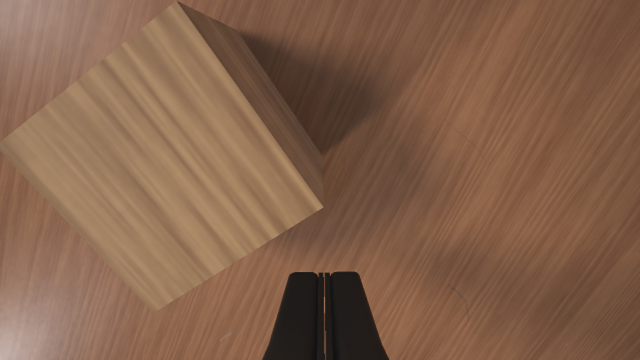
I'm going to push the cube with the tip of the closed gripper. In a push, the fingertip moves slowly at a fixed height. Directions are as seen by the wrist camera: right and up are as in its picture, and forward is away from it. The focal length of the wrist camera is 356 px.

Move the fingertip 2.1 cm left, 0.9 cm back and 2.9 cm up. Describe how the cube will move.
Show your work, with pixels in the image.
The push goes from (324, 290) to (243, 186).
In the image, it goes mostly up.
The center of mass is at (200, 152). Projected to the push's height, it's at (181, 165).
The push's line passes right of the center of mass.
Pushing up, right of the center of mass, turns it counterclockwise.
Answer: It slides, and turns counterclockwise by about 10° (seen from above).
